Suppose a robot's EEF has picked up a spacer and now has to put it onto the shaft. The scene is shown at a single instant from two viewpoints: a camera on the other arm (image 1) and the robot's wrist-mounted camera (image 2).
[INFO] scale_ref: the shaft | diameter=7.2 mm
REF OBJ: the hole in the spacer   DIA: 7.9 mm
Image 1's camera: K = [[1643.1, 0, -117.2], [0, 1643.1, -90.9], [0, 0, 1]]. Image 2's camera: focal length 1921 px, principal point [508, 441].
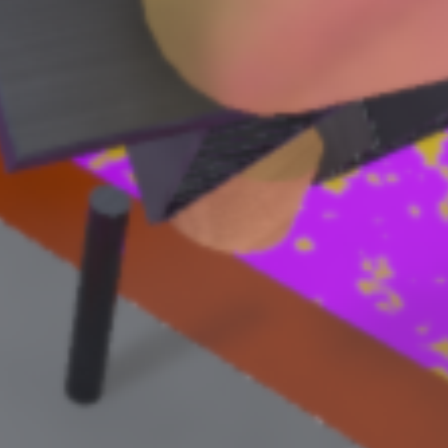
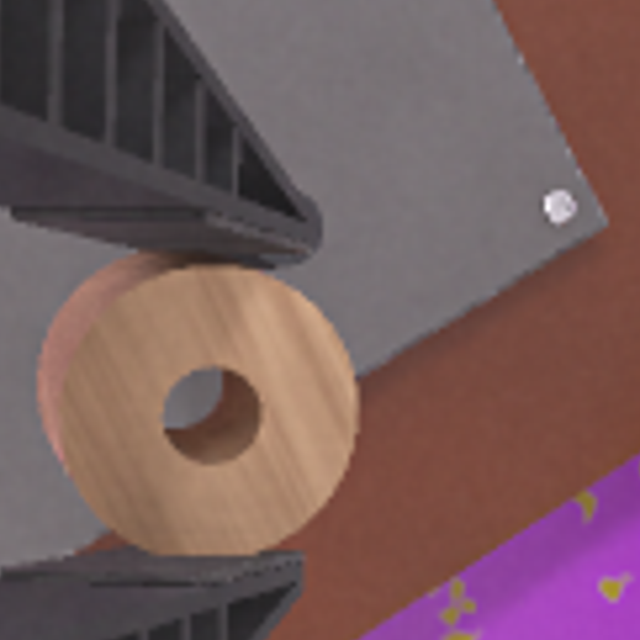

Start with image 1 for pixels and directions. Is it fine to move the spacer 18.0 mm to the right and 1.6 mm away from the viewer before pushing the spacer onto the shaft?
No. That move goes the wrong way. Swing the spacer's back end 7° to the left and 3° toward the viewer, pivoting on its leading end. Move the spacer 18.0 mm to the left and 1.6 mm away from the viewer. Then guide it straight on.
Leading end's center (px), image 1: [221, 200]
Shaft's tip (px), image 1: [110, 199]
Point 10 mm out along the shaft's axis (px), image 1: [116, 157]
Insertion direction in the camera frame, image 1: [-0.02, 0.80, 0.59]
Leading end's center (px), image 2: [176, 383]
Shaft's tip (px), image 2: [285, 227]
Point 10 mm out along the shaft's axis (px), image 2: [314, 221]
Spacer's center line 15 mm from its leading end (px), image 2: [209, 413]
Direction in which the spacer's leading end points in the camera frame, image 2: [-0.33, -0.19, 0.92]
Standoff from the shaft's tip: 6.6 mm
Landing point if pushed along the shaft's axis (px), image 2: [162, 381]
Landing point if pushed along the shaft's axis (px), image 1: [216, 228]
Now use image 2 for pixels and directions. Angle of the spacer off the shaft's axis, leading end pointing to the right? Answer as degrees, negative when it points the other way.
1
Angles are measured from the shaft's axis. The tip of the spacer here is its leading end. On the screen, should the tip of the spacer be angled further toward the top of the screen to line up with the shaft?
No
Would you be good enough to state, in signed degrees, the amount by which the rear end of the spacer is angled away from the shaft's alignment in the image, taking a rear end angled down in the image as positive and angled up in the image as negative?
+8°
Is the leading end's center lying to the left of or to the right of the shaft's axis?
Left
